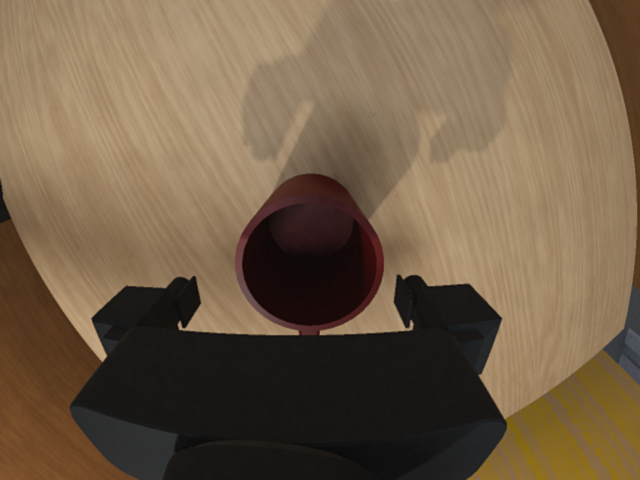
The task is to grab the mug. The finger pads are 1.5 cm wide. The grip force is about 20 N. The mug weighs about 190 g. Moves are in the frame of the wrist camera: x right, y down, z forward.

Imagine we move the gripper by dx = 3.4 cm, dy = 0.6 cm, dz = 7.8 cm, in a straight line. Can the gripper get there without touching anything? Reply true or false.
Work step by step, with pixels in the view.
Path of the gripper's tip: (294, 291) to (349, 280)
Height above the table: 8.9 cm to 1.9 cm
After 6.4 cm, the body of the gripper hits the mug at (268, 312).
Answer: false

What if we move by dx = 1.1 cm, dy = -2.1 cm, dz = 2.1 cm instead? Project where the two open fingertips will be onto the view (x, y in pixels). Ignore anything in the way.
(231, 246) and (404, 243)

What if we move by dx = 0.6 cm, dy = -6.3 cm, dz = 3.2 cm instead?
(229, 175) and (389, 173)
